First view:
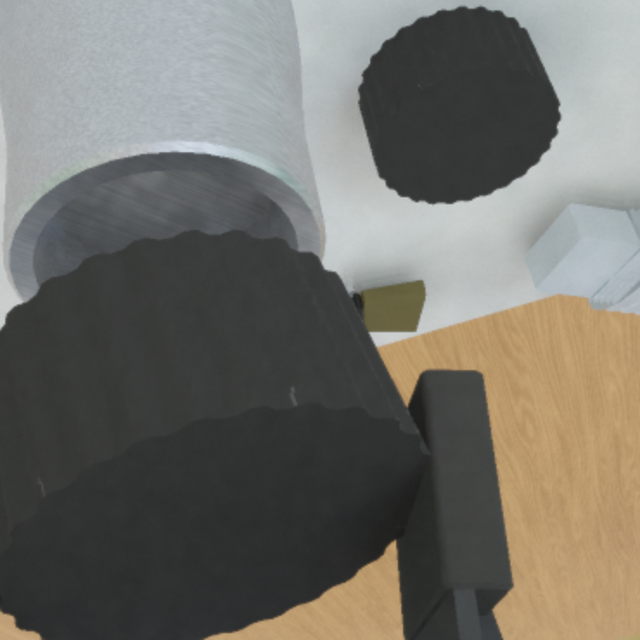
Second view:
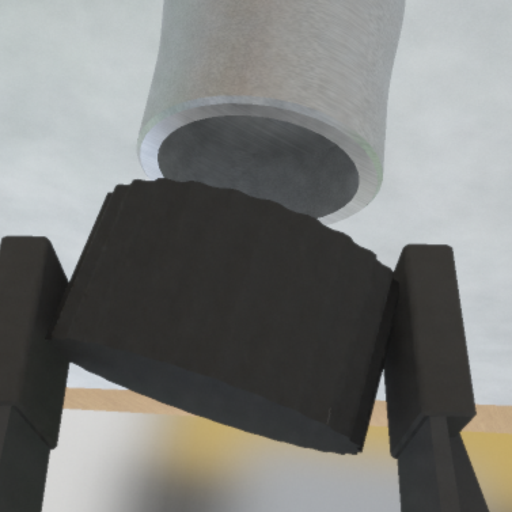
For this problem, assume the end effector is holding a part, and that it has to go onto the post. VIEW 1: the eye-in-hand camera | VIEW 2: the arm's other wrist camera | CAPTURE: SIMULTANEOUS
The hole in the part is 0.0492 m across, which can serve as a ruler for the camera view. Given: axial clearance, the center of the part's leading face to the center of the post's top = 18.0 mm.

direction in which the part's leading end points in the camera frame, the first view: [-0.26, -0.73, 0.63]
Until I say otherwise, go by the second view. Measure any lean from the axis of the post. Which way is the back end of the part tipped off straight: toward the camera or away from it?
The back end is tipped away from the camera.
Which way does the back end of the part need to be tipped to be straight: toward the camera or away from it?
The back end needs to be tipped toward the camera.
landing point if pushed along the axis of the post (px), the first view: (161, 275)
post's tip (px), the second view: (257, 175)
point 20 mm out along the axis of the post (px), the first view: (176, 380)
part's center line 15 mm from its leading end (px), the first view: (197, 467)
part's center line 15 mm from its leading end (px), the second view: (222, 334)
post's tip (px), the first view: (167, 264)
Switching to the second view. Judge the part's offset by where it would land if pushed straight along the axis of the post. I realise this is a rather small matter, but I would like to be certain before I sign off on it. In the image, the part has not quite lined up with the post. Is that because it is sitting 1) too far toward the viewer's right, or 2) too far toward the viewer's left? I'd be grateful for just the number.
1
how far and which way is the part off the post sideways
0.8 mm right
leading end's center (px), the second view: (249, 255)
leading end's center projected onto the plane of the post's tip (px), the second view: (262, 169)
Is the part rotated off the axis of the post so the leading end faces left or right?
right
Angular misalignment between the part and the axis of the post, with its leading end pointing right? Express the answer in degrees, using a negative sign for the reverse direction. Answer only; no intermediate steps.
10
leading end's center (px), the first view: (169, 377)
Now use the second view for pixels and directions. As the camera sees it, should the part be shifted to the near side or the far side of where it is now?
the far side
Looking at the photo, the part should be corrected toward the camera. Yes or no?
No
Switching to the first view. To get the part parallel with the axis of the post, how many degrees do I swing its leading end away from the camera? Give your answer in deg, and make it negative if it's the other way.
-5
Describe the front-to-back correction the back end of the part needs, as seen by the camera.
Leaning away from the camera
